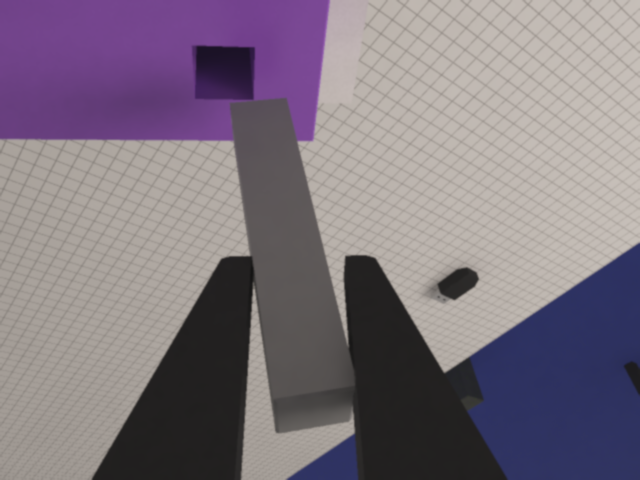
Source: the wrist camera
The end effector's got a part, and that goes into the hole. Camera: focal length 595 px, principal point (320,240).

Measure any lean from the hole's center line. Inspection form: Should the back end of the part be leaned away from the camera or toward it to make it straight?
The back end should be leaned 3° toward the camera.
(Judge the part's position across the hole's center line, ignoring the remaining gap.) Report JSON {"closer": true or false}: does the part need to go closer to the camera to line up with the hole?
{"closer": true}
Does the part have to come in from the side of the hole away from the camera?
Yes
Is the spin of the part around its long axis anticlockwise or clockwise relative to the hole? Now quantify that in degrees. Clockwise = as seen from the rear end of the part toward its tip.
anticlockwise, 5°
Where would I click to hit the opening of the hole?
(224,73)
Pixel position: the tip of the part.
(259,121)
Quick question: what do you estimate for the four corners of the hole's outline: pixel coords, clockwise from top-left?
(191,45), (255,47), (253,100), (194,99)
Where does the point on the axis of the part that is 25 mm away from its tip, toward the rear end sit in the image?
(275,208)
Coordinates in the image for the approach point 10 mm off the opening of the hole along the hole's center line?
(224,100)
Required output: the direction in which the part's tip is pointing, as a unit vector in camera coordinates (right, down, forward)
[-0.19, -0.76, 0.62]
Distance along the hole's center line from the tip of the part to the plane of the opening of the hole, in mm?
12.8 mm
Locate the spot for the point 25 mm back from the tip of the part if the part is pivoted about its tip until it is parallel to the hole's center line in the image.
(266,203)
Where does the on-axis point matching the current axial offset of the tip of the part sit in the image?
(224,108)
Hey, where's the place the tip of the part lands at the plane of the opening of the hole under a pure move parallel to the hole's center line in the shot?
(256,87)
